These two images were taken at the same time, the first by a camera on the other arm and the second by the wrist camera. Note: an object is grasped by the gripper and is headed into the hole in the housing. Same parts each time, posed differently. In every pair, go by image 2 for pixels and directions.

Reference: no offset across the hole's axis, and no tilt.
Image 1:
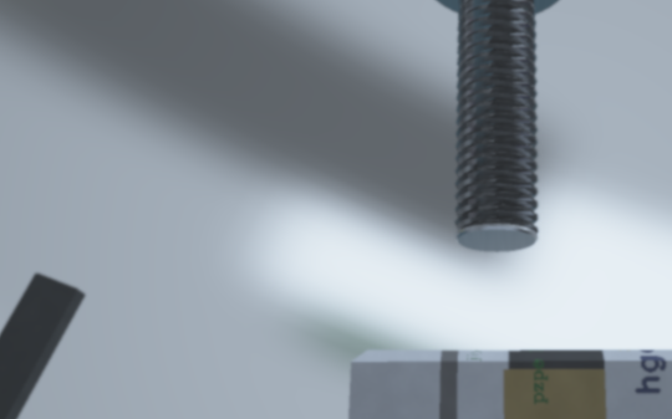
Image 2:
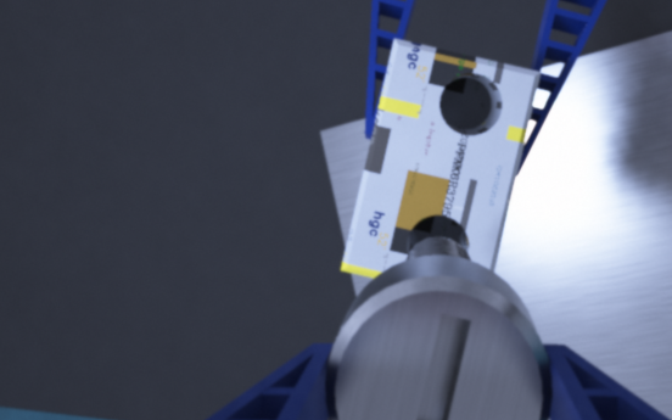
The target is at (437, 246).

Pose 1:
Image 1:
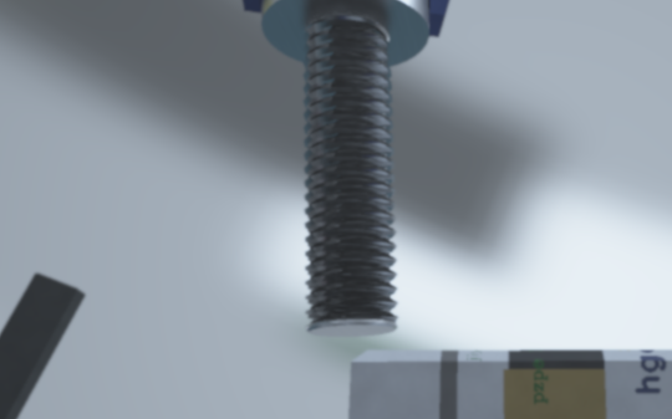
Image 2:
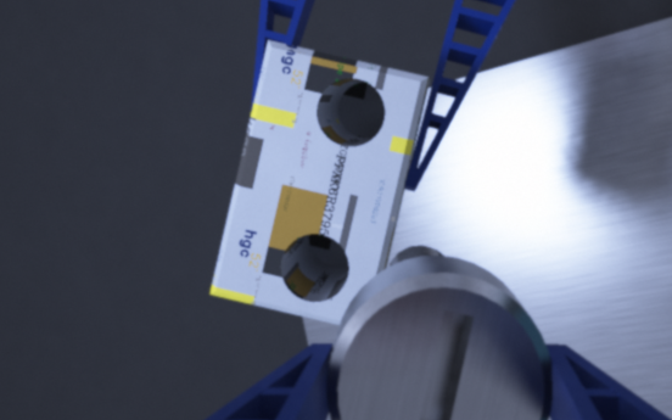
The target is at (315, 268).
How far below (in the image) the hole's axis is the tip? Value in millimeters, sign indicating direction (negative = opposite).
0.2
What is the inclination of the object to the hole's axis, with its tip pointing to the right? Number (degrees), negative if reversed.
-3.7
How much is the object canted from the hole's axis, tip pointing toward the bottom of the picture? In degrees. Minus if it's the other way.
1.9
